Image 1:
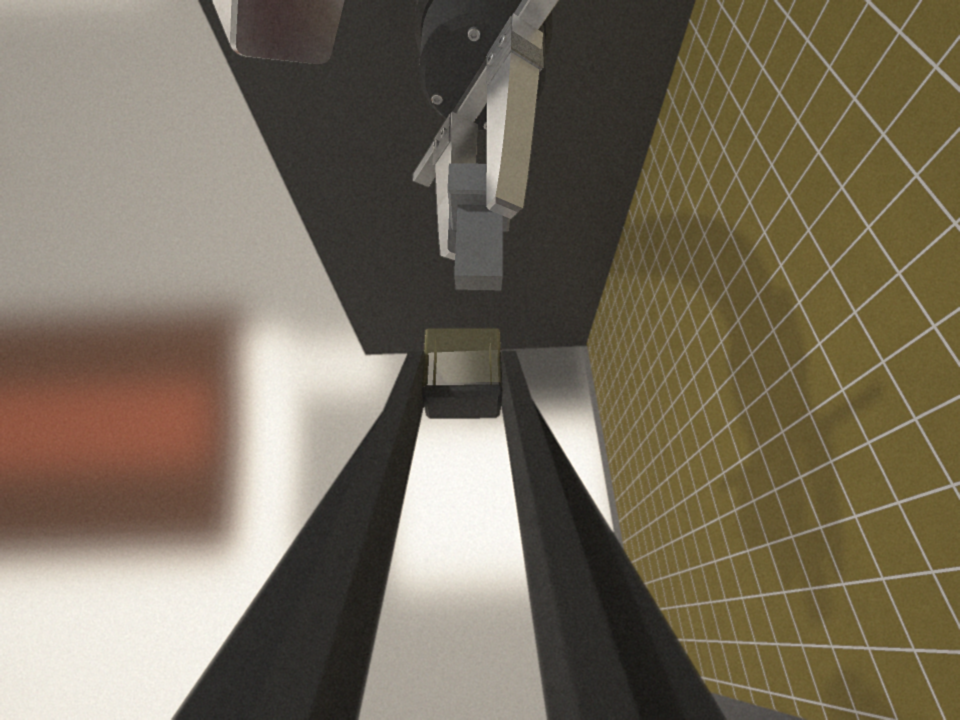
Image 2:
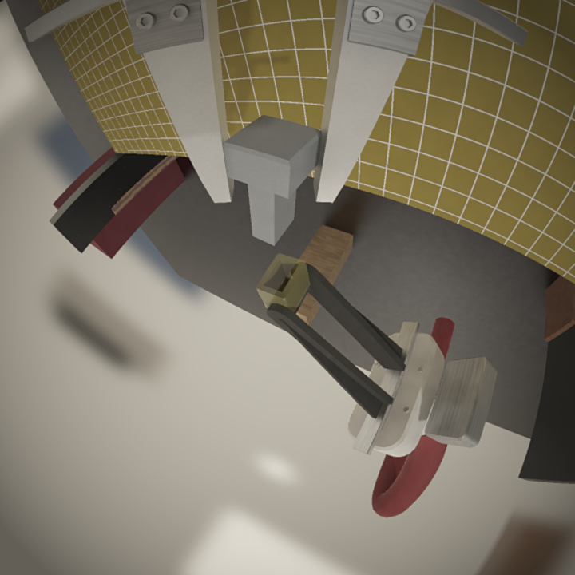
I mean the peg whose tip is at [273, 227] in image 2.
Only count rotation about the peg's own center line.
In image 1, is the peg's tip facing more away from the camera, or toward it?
Toward

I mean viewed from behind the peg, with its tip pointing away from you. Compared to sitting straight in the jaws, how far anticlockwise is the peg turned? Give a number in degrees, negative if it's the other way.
-30
